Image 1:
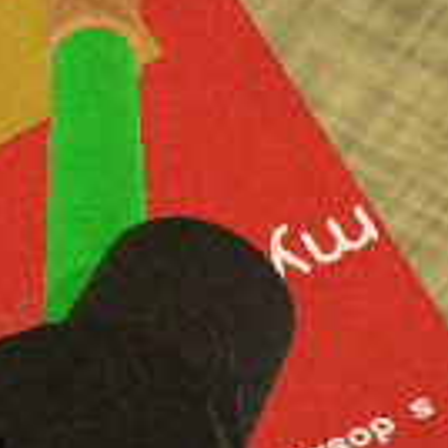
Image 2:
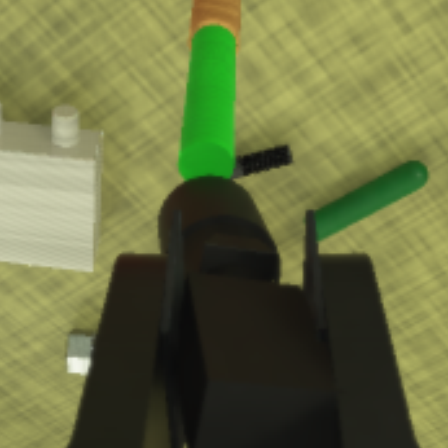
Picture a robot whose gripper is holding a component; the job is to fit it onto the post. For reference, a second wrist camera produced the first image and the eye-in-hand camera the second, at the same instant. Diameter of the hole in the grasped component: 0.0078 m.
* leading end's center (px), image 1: x=196, y=301
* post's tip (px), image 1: x=98, y=308
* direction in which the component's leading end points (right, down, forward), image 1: [0.36, -0.47, 0.81]
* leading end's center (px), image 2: x=208, y=223
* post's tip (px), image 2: x=205, y=165
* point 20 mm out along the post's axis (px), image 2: x=199, y=267
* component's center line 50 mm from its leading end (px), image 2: x=268, y=426
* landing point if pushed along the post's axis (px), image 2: x=209, y=208
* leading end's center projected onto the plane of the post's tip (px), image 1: x=192, y=271
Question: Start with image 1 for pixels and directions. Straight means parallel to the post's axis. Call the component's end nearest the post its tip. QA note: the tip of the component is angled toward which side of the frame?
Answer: Right
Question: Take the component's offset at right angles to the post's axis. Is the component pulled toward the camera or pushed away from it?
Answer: pulled
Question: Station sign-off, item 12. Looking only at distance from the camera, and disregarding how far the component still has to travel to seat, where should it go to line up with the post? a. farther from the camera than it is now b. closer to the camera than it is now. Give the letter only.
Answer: a
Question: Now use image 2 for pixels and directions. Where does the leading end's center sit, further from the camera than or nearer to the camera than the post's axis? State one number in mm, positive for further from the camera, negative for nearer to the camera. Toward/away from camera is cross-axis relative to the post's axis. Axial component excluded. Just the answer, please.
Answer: 6.9
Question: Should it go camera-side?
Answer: Yes.
